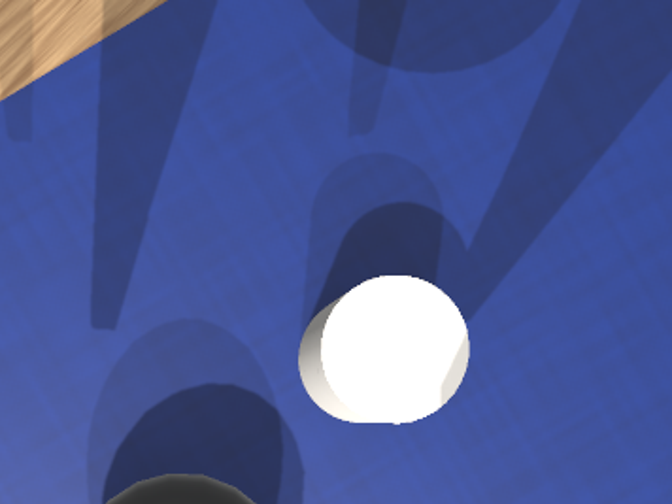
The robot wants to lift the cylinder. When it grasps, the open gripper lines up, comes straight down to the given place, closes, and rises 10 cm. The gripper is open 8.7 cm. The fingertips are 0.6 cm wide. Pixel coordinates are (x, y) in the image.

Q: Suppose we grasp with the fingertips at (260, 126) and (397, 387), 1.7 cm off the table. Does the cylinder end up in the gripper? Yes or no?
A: No
